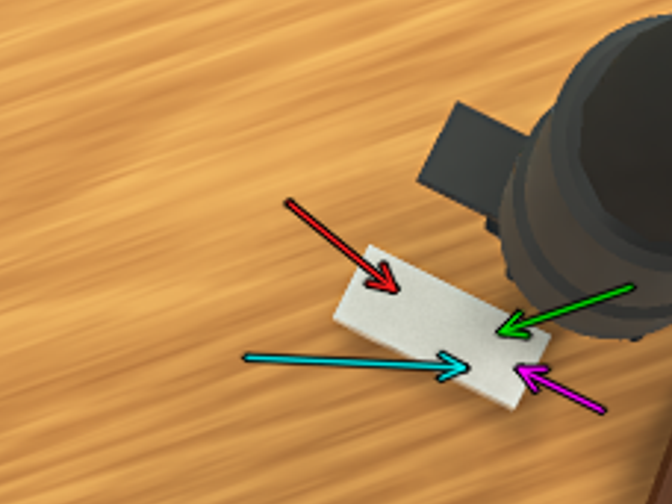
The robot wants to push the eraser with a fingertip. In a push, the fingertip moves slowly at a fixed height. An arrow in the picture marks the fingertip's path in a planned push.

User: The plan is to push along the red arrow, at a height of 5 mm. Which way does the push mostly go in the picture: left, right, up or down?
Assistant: right

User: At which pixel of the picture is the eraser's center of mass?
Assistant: (441, 328)

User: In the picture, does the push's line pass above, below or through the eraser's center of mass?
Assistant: Through it

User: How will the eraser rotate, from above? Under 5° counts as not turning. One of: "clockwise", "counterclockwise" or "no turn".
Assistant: no turn
